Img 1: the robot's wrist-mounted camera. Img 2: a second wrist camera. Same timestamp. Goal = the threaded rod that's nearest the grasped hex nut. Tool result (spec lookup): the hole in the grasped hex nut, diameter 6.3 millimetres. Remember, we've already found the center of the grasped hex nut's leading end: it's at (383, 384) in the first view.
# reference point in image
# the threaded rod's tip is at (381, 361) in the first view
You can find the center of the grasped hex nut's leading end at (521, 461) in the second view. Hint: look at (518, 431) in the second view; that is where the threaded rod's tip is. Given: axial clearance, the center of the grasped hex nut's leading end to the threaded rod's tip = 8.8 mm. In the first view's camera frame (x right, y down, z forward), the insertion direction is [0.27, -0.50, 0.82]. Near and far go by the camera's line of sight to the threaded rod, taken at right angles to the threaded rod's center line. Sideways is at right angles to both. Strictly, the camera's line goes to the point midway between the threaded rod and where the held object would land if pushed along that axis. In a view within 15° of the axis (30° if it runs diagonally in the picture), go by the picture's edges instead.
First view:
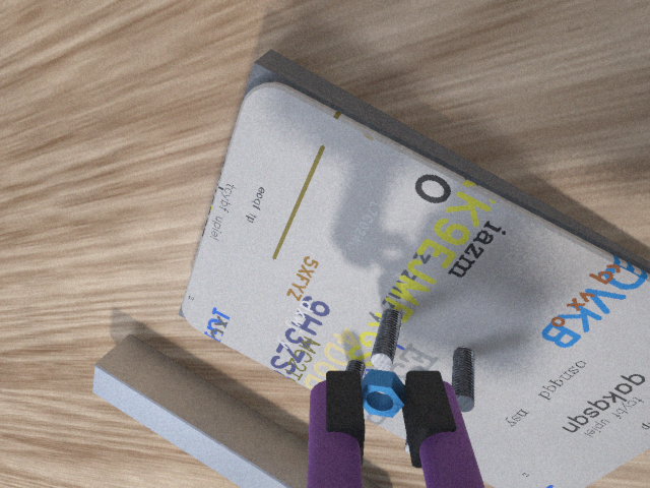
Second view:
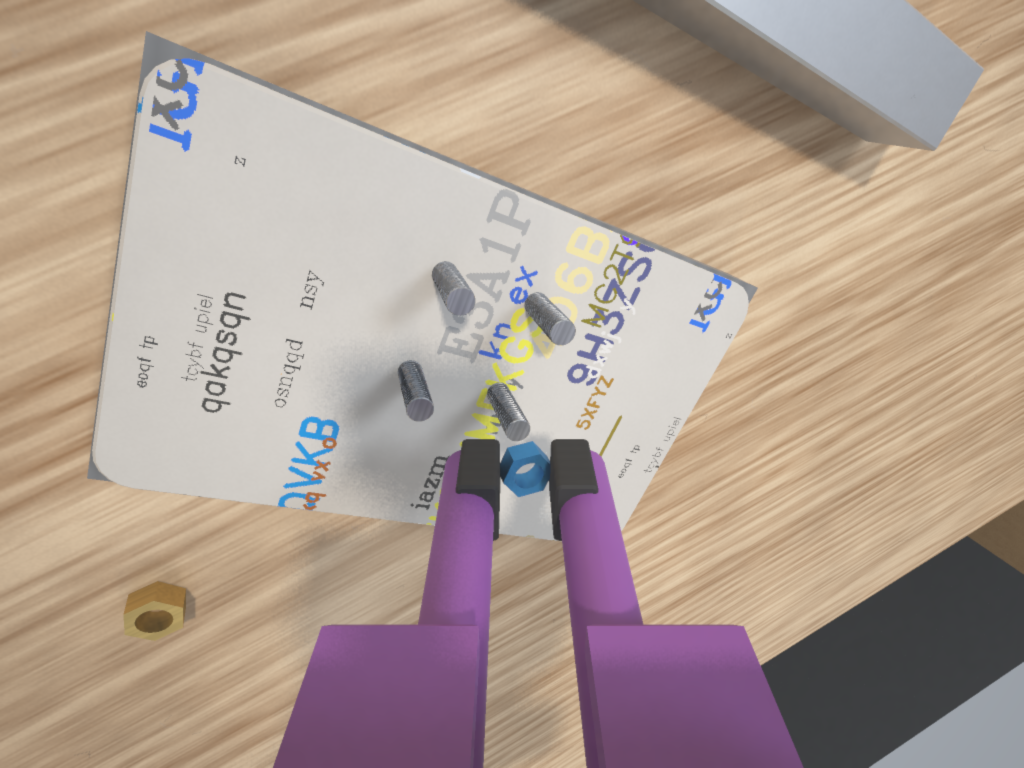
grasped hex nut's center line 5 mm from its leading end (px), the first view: (379, 401)
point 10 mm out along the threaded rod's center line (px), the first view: (374, 392)
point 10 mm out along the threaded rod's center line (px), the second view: (532, 456)
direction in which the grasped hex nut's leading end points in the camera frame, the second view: [-0.27, -0.46, 0.85]
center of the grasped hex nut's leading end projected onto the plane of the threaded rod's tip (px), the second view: (510, 439)
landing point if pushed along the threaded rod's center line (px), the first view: (389, 358)
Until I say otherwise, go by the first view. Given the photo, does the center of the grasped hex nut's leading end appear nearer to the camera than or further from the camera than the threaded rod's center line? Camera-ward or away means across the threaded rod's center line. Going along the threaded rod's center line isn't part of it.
nearer
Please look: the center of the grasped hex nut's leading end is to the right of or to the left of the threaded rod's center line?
right
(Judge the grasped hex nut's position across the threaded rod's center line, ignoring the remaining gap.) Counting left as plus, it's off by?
-1.7 mm
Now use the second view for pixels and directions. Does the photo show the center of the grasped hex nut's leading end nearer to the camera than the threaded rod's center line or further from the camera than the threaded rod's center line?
further
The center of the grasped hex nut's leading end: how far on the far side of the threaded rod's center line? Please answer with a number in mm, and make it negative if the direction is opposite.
1.0
